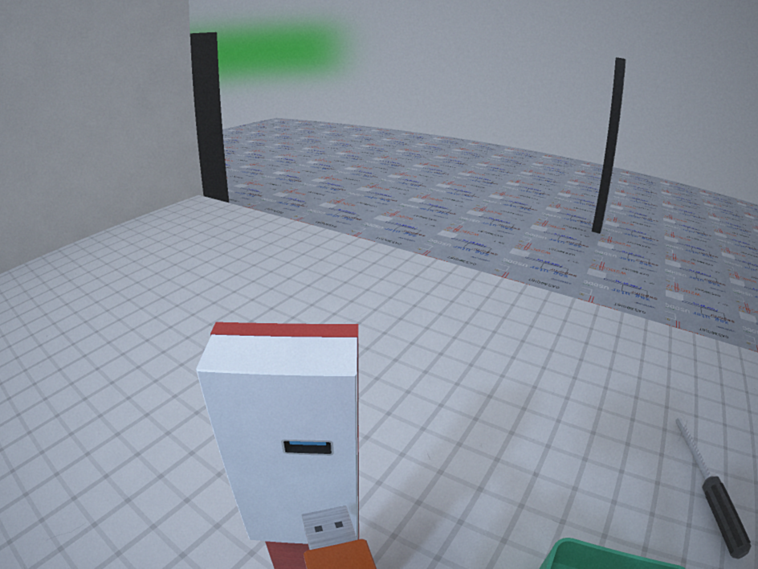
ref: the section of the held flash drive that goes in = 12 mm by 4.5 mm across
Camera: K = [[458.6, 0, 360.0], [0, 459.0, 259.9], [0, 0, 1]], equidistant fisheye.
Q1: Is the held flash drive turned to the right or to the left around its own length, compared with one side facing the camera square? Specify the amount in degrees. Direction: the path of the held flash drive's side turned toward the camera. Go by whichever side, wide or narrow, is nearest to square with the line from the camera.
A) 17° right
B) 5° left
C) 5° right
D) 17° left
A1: C
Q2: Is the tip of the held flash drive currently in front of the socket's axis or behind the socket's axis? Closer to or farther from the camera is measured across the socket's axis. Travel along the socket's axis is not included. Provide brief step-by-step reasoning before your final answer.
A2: Tip at (324, 513), socket at (307, 447)
Gap along the axis ≈ 12.4 mm
Pushed straight in, it lands at (326, 477)
Its miss has a component of 28.2 px away from the viewer
Scale that way ≈ 2.21 px/mm
Offset = 28.2 / 2.21 = 12.8 mm
Final answer: Behind
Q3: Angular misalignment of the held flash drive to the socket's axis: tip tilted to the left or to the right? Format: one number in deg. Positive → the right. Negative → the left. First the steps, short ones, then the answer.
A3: Tip at (324, 513)
10 mm back along its center line: (333, 544)
If it were straight, that would be at (322, 545)
The difference has a component of 11.0 px to the right
At about 4.01 px/mm, that's 11.0 / 4.01 = 2.7 mm
Its rear end leans asin(2.7 / 10) = 16° that way, so its tip points to the left
Final answer: -16
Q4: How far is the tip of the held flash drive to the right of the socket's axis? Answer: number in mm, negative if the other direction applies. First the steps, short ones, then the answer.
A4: Tip at (324, 513), socket at (307, 447)
Gap along the axis ≈ 12.4 mm
Pushed straight in, it lands at (326, 477)
Its miss has a component of 21.5 px to the right
Scale that way ≈ 3.68 px/mm
Offset = 21.5 / 3.68 = 5.8 mm
Final answer: 5.8
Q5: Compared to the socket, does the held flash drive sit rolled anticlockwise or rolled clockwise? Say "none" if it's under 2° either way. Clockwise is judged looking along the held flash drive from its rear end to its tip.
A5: none
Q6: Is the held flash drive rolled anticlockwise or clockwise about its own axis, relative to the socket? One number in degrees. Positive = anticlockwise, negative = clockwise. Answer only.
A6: 0
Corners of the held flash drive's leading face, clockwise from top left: (301, 513), (346, 504), (346, 513), (302, 522)
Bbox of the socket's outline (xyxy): [283, 440, 331, 454]
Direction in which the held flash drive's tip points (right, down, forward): [-0.28, -0.43, 0.86]
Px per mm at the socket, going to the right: 3.8
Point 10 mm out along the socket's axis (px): (304, 477)
